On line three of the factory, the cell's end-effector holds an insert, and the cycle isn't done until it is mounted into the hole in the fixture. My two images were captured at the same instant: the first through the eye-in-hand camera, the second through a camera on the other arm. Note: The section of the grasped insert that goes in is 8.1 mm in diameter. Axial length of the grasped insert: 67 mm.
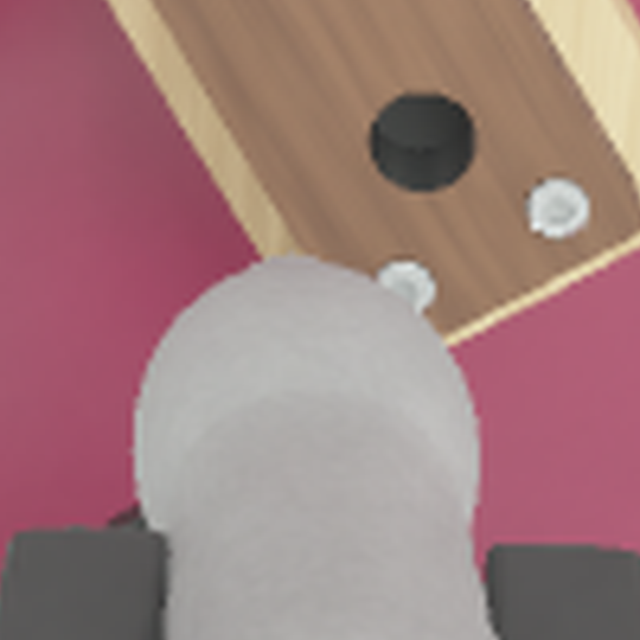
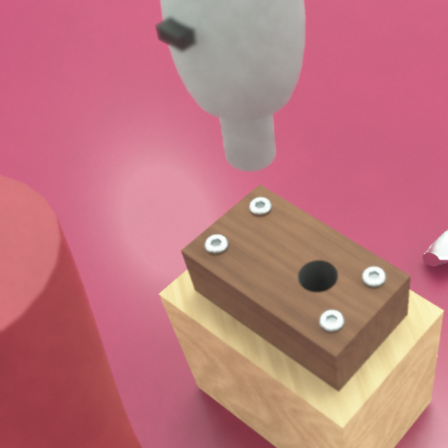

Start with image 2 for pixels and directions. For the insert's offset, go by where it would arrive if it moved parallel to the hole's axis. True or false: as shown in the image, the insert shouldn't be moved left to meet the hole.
True

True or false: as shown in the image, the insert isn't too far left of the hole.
False

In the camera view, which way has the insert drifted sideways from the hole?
To the left

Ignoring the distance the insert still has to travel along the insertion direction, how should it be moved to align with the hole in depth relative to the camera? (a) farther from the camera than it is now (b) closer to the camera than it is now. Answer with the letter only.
a

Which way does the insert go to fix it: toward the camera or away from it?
Away from the camera, 2.7 mm.

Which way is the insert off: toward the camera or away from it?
Toward the camera, 2.7 mm.

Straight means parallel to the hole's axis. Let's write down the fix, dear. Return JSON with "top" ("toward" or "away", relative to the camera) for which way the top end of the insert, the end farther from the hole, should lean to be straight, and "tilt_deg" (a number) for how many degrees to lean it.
{"top": "toward", "tilt_deg": 2}

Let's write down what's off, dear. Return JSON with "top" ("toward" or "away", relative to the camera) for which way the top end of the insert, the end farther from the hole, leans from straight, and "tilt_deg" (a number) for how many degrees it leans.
{"top": "away", "tilt_deg": 2}

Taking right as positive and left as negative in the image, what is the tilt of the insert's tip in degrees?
-3°

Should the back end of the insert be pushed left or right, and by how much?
Left, 3°

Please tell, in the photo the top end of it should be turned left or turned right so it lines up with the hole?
left
